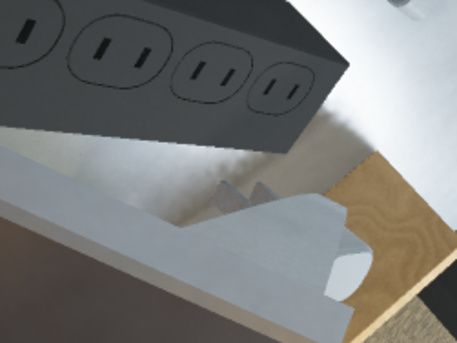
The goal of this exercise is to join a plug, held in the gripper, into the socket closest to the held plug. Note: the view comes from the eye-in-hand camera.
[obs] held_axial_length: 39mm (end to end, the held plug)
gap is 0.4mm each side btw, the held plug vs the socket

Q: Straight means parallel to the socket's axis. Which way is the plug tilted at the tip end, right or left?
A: Left

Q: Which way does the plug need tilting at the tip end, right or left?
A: Right

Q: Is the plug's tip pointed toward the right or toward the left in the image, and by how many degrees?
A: Toward the left, 9°

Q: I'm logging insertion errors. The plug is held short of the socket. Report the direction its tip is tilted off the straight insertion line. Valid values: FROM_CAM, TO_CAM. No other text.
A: FROM_CAM

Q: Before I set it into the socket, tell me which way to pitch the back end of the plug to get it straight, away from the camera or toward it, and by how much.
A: Away from the camera by 6°

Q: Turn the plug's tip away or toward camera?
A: toward
